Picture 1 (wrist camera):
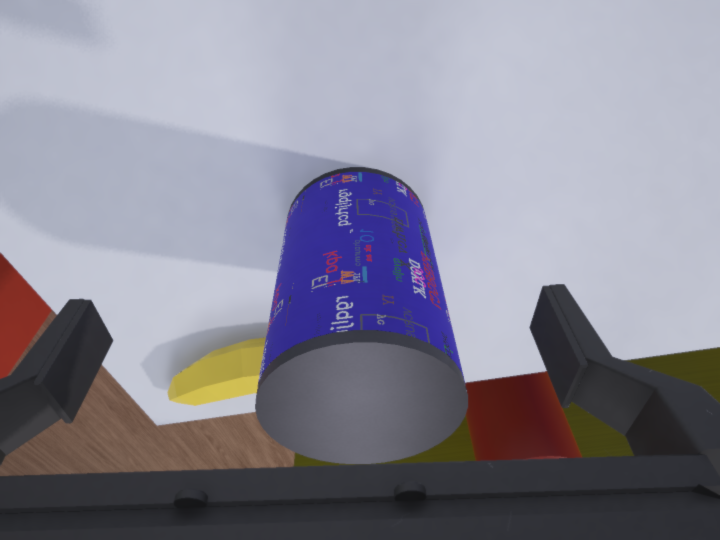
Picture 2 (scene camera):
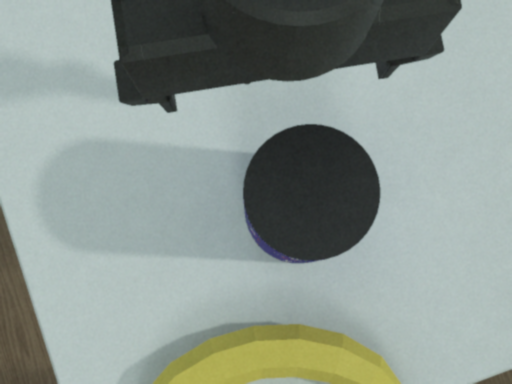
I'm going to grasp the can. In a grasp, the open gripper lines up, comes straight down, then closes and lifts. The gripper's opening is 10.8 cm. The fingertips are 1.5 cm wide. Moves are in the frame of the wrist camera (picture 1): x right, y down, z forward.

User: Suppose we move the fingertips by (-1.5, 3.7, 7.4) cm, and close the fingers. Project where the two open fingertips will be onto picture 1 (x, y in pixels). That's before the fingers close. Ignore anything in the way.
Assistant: (167, 391) and (430, 383)

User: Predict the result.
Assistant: A finger hits the can on the way in.

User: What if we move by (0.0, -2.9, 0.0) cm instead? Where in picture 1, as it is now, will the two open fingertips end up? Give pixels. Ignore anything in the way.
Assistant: (103, 204) and (534, 191)

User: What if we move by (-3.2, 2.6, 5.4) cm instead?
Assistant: (98, 375) and (393, 366)

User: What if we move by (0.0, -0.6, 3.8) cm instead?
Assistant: (167, 290) and (491, 280)
